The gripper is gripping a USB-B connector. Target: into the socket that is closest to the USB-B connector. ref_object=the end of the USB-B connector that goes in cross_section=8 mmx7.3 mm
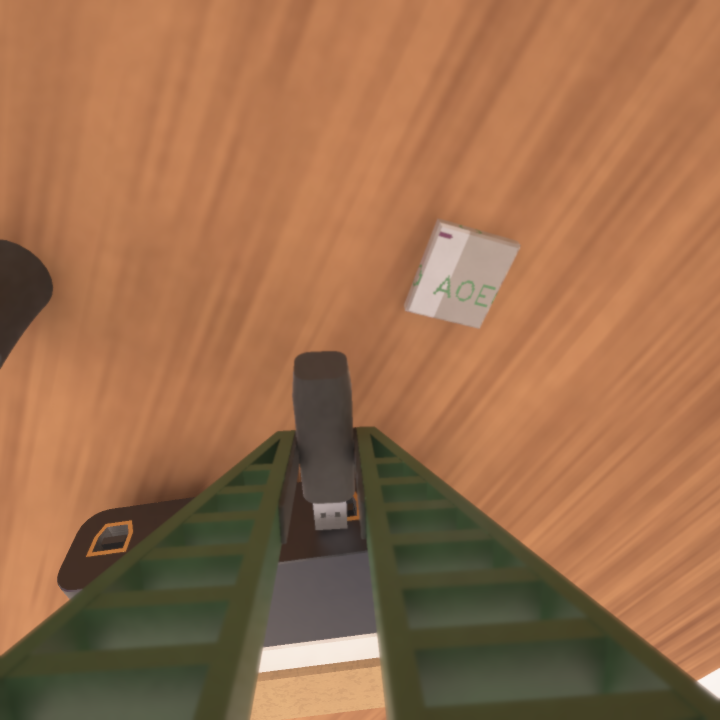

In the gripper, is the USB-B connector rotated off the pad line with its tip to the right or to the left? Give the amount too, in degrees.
0 degrees
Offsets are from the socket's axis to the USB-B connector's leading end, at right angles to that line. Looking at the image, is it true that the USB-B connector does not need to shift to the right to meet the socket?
No
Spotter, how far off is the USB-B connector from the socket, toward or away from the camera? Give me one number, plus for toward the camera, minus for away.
+3 mm
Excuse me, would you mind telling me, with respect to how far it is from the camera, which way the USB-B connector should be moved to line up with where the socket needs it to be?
Farther from the camera
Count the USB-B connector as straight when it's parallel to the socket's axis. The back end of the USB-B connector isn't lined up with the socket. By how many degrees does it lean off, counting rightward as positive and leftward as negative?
+8°
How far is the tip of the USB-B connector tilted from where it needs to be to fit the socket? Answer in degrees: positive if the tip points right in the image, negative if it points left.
-8°
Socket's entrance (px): (340, 506)
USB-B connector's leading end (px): (331, 518)
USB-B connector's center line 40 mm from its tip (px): (322, 395)
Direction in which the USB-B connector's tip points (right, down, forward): [0.02, 0.83, 0.55]
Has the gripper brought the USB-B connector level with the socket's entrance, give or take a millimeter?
Yes
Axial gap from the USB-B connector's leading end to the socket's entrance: 1 mm
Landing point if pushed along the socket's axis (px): (331, 519)
